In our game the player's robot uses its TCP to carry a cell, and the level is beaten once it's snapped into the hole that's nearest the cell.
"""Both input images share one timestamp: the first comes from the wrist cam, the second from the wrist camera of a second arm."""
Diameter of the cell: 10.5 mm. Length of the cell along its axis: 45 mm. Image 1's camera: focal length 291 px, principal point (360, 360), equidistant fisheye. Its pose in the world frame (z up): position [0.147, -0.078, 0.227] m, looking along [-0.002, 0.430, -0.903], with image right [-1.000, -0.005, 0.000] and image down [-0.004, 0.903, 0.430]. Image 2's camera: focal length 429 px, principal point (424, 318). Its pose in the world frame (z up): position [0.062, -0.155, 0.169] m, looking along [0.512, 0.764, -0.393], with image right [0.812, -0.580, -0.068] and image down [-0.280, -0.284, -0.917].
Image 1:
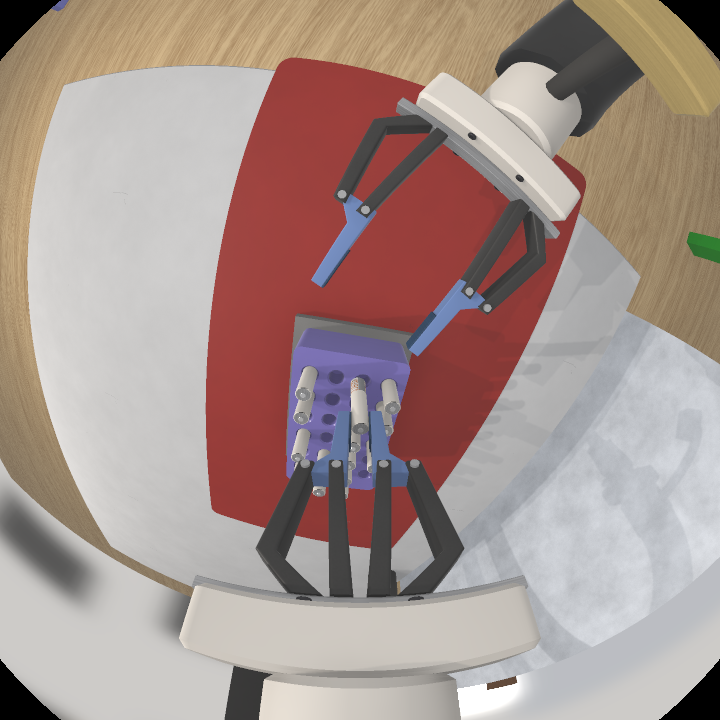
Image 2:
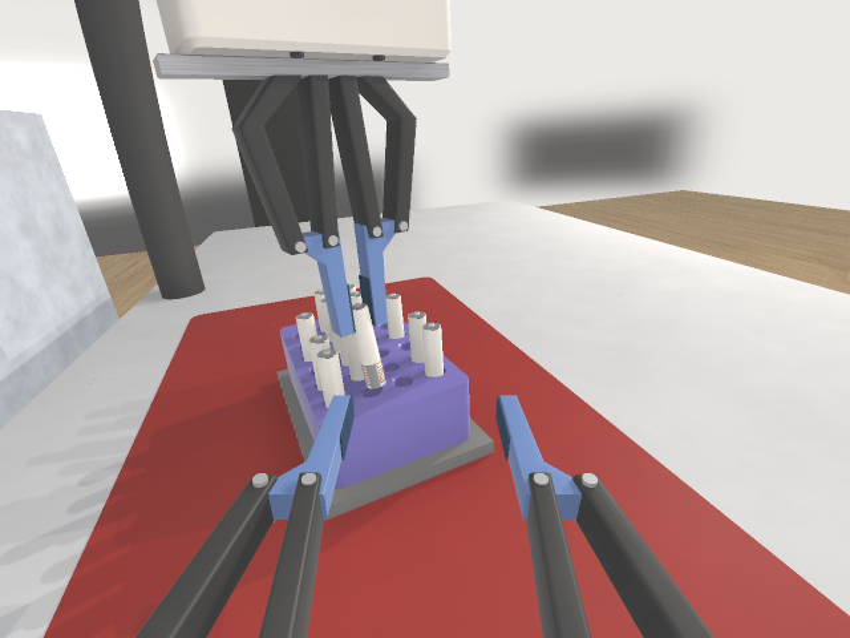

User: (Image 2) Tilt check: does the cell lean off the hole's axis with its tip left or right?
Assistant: Right

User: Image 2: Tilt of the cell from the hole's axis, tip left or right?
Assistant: Right

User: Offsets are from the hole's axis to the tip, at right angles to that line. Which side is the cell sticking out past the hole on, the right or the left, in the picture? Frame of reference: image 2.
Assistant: right

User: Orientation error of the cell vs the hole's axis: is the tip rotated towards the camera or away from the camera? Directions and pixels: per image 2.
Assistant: Towards

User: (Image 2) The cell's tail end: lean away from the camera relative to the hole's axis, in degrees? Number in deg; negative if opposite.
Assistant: 7
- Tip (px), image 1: (357, 383)
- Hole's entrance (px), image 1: (362, 382)
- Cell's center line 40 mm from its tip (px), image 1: (360, 424)
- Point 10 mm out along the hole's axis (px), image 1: (362, 389)
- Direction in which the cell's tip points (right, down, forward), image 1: [-0.04, -0.56, 0.83]
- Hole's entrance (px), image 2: (370, 390)
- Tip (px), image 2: (376, 384)
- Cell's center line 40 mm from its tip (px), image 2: (359, 314)
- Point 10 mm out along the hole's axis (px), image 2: (368, 374)
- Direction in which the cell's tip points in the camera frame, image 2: [0.19, 0.94, 0.29]
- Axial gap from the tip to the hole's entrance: 2.5 mm
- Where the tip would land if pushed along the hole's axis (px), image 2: (377, 388)
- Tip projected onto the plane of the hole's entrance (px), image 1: (357, 381)

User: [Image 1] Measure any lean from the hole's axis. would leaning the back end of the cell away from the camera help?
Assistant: no

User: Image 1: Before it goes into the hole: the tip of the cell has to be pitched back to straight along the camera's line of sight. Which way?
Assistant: Away from the lens

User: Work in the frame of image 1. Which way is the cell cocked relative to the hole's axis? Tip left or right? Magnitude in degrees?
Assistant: Left, 2 degrees
